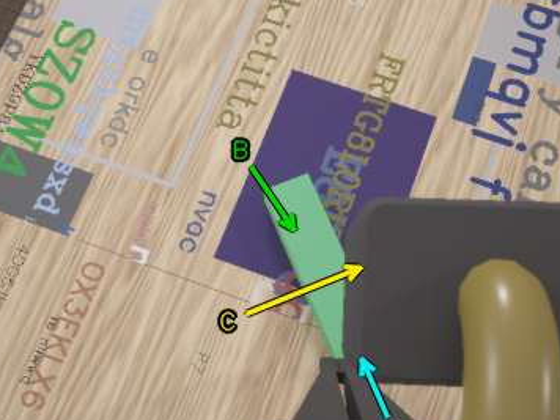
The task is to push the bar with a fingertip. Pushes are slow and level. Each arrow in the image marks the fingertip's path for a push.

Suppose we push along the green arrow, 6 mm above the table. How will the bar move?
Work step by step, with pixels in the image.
The push goes from [252, 168] to [293, 229].
In the image, it goes mostly down.
The center of mass is at [323, 273].
The push's line passes through the center of mass.
Pushing down, through the center of mass, slides it with almost no turn.
Answer: It slides along with almost no turn.
